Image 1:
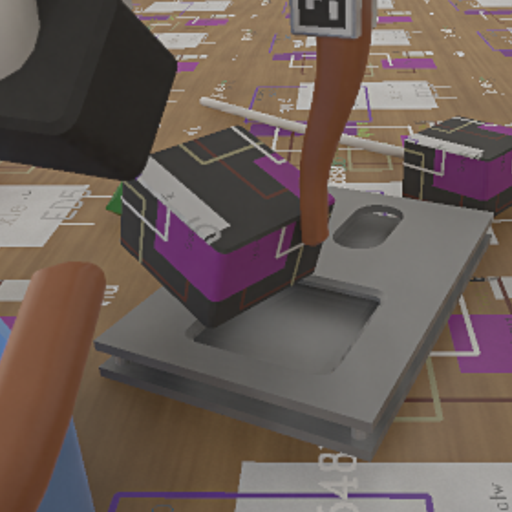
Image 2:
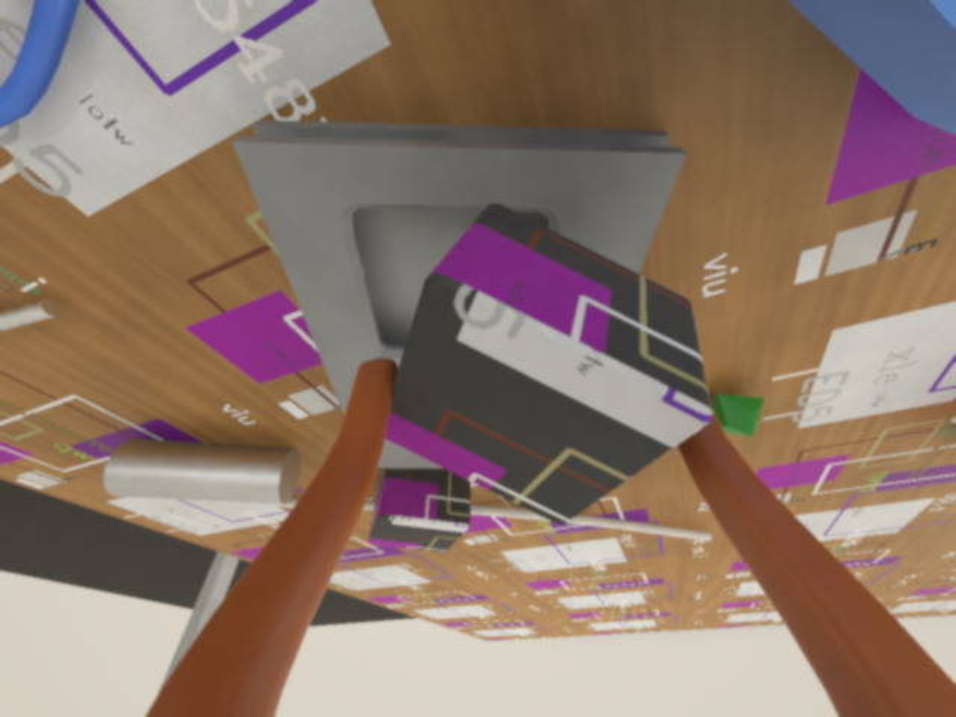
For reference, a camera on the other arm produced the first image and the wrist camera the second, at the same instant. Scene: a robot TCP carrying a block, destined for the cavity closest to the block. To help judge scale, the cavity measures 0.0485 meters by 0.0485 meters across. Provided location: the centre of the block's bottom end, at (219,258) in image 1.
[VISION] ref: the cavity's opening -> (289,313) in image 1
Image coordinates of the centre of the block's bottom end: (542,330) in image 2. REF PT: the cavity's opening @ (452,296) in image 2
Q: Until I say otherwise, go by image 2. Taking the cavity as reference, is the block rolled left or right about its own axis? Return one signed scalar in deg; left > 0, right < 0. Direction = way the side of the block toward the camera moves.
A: -18
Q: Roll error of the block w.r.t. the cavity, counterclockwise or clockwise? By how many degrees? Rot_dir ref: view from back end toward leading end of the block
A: Clockwise, 18°
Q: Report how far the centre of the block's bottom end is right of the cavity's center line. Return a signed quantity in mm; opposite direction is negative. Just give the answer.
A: 22.7
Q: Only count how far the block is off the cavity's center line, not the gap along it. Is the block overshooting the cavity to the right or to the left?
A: right
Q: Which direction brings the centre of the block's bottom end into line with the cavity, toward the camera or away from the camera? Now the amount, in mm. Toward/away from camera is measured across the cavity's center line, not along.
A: Away, 3.2 mm
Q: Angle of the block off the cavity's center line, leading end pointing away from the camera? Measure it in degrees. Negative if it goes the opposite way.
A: 8
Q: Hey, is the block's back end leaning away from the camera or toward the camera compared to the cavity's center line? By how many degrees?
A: Toward, 8°
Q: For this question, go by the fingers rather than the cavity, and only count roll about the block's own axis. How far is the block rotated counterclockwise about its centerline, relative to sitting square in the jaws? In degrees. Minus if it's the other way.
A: -19
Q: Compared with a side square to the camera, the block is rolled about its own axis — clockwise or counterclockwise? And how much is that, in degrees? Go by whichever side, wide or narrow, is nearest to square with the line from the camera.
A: Clockwise, 12°
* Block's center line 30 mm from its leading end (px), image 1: (231,184)
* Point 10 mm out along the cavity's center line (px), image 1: (288,287)
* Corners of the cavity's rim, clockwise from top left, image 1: (186,335), (260,266), (384,293), (326,373)
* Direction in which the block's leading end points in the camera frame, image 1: [-0.21, 0.72, 0.66]
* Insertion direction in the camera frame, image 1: [0.02, 0.87, 0.49]
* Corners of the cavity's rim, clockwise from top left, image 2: (345,211), (553,216), (528,356), (379,353)
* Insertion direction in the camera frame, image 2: [0.00, -0.74, 0.67]
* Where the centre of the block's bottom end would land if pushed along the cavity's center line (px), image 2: (534,282)
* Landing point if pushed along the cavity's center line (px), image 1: (223,306)
